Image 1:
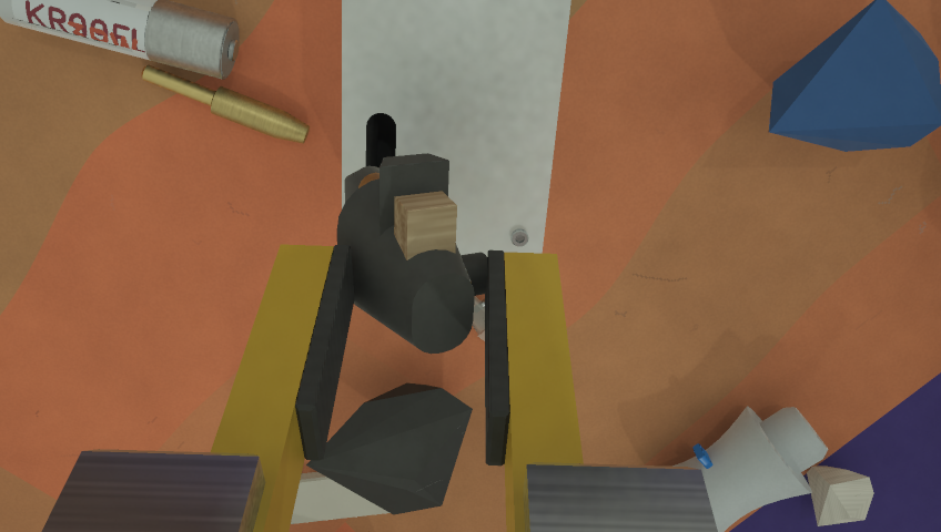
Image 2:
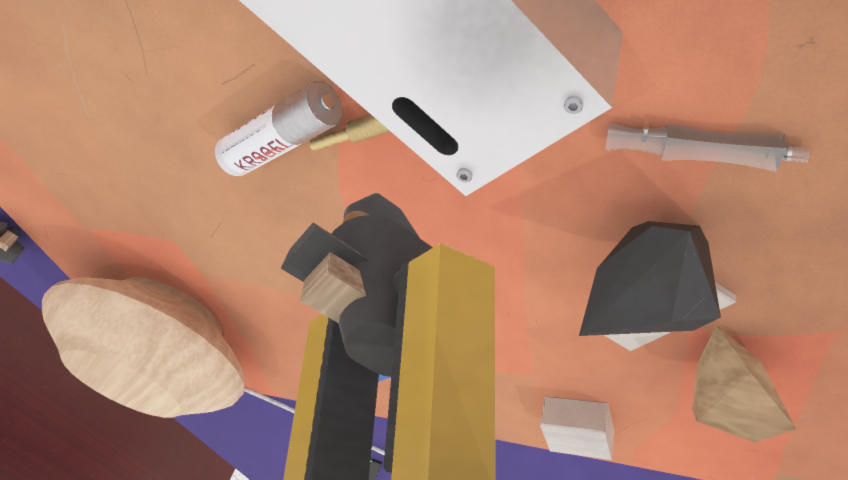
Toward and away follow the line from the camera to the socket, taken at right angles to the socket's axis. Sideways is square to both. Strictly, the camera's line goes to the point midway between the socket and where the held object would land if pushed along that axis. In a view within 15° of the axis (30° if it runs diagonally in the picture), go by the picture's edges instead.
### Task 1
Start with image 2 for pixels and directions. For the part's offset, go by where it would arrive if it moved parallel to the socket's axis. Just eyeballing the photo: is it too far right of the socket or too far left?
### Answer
It's too far left.
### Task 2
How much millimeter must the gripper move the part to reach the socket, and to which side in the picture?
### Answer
0.6 mm to the right
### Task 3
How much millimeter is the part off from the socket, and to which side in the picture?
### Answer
0.6 mm to the left
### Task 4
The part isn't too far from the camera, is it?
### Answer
Yes, it is.
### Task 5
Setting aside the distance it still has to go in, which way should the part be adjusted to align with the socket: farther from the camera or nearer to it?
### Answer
Nearer
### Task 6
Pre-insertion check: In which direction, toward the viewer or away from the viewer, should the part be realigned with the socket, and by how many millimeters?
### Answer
Toward the viewer, 2.5 mm
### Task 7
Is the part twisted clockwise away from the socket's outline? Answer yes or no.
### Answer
No
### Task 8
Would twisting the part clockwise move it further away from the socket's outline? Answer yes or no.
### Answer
No
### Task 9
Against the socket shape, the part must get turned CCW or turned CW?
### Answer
CW
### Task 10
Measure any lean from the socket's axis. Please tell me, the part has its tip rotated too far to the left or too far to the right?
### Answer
Too far to the left.
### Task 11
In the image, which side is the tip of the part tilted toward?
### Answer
Left
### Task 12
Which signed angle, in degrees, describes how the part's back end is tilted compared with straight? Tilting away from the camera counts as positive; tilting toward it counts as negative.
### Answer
-22°
